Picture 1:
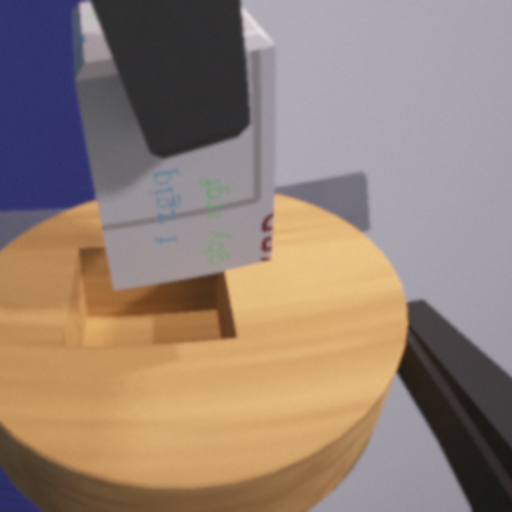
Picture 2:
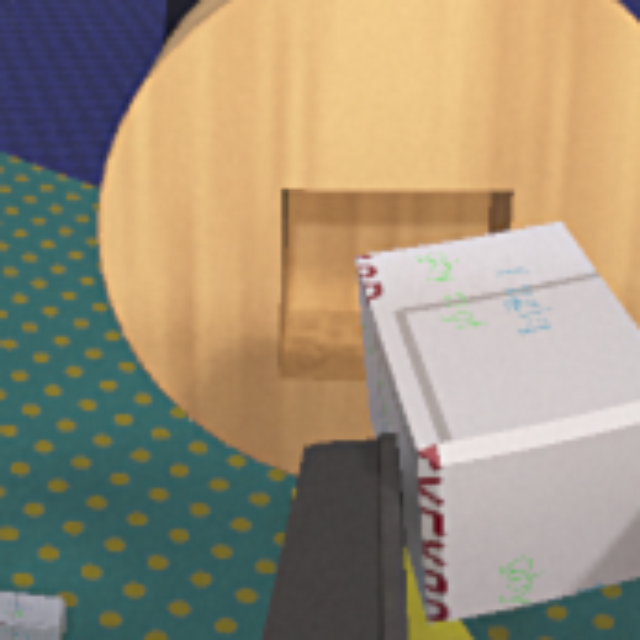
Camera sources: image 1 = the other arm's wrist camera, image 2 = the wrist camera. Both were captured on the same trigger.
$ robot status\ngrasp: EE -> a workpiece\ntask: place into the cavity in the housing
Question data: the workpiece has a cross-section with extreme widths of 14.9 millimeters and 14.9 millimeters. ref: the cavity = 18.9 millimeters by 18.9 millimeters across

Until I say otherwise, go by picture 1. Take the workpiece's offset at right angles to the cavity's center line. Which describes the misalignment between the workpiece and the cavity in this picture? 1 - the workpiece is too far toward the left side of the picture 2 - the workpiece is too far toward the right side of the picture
2
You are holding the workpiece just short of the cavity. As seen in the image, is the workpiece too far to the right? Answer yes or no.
Yes
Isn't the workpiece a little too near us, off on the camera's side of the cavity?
Yes
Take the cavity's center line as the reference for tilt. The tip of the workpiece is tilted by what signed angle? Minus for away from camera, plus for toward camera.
-8°
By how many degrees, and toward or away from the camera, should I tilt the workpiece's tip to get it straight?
8 degrees, toward the camera.
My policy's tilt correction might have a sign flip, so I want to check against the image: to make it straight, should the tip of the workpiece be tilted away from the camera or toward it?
The tip should be tilted toward the camera.
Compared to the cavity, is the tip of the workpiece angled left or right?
Right.
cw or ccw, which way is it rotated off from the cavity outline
ccw
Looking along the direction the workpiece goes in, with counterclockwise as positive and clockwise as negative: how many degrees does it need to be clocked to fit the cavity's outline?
-6°
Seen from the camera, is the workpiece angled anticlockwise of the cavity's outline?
Yes
